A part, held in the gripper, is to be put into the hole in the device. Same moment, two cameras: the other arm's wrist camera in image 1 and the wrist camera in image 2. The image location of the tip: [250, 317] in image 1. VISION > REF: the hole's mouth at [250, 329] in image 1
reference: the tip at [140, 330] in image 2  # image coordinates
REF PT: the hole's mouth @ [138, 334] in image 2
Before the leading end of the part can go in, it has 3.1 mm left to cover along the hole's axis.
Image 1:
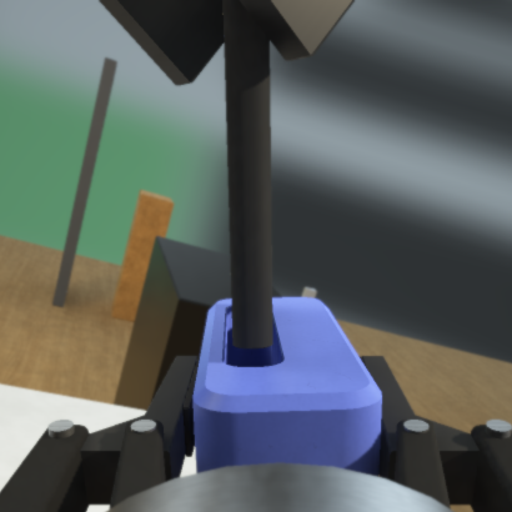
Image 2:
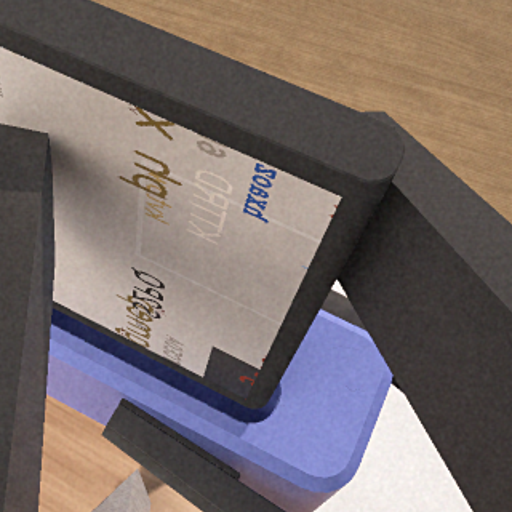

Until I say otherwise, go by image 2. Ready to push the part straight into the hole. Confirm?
Yes. It's lined up and straight, so push it straight in.
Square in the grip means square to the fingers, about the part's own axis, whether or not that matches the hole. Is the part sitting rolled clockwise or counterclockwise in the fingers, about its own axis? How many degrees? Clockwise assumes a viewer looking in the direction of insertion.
clockwise, 29°
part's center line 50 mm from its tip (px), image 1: [245, 95]
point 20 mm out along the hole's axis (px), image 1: [248, 247]
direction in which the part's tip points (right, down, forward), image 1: [0.01, 0.96, 0.29]
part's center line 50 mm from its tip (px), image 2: [149, 228]
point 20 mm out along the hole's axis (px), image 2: [141, 300]
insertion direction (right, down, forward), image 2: [0.02, 0.49, 0.87]
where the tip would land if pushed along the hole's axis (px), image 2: [140, 335]
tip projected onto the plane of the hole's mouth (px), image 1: [250, 330]
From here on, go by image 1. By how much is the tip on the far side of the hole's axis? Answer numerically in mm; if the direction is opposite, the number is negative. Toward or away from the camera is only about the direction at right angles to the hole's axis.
0
